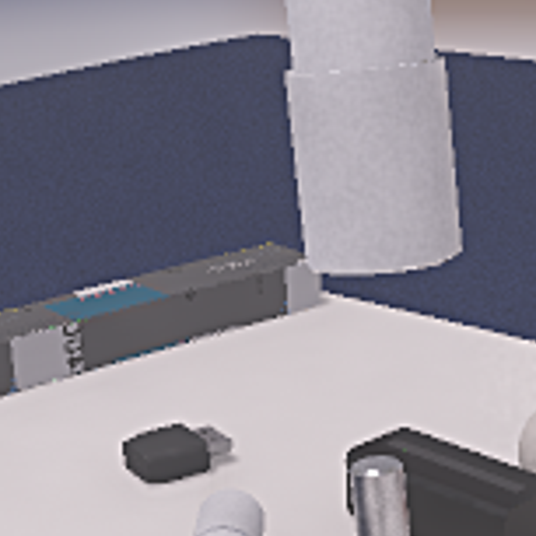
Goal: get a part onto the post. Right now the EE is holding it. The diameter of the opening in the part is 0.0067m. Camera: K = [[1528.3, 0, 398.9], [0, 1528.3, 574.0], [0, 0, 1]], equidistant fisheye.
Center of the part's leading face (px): (384, 257)
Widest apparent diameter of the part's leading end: 155 px
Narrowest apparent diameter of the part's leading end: 30 px
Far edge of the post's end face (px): (374, 456)
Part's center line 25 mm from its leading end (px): (361, 35)
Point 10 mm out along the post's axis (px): (366, 383)
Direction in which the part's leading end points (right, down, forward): [0.10, 0.91, 0.39]
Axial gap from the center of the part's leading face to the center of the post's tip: 25.6 mm
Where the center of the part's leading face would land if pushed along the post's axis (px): (406, 473)
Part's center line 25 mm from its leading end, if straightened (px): (361, 35)

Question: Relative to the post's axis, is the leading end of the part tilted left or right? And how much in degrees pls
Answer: Left, 0.1°

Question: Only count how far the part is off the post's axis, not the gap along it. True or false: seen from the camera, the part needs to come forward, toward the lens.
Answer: False

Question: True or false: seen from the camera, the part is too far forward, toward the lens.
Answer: True
